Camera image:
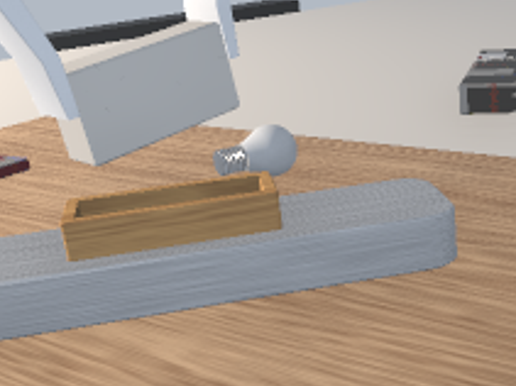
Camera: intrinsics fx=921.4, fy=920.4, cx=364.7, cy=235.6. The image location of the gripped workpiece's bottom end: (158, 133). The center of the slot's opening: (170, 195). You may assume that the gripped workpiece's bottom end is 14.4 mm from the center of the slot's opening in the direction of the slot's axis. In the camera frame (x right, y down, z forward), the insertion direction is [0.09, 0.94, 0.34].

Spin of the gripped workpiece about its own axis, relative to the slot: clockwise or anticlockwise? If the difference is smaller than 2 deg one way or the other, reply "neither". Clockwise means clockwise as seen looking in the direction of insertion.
anticlockwise
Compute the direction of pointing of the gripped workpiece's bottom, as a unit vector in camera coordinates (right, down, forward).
[0.19, 0.89, 0.41]
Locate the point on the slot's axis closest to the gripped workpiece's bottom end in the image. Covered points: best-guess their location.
(163, 152)
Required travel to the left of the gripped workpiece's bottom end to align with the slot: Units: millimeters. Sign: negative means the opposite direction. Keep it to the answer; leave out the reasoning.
-0.4
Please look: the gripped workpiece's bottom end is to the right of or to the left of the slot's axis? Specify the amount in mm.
left, 0.4 mm
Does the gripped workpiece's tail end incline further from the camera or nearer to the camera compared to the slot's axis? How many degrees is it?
nearer, 3 deg
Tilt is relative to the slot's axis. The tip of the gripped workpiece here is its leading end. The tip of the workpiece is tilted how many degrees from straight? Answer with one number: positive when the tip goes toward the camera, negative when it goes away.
-3°
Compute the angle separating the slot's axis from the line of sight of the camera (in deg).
74 deg
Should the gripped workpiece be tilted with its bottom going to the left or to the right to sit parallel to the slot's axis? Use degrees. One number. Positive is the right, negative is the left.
-7
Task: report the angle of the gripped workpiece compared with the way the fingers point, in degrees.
0 deg
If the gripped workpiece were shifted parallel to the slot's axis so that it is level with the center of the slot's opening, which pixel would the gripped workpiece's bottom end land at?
(165, 173)
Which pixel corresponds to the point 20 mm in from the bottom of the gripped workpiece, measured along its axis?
(142, 78)
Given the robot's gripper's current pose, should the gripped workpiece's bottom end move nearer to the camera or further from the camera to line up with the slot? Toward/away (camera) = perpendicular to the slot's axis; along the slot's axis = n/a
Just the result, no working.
nearer
